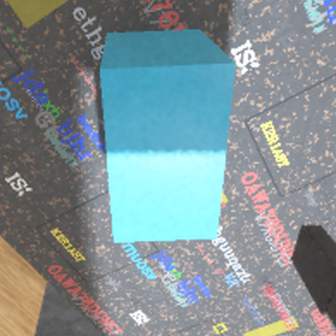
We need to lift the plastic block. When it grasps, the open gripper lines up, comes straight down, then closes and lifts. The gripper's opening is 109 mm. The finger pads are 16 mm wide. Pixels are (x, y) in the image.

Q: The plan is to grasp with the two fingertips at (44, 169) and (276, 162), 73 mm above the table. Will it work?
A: Yes
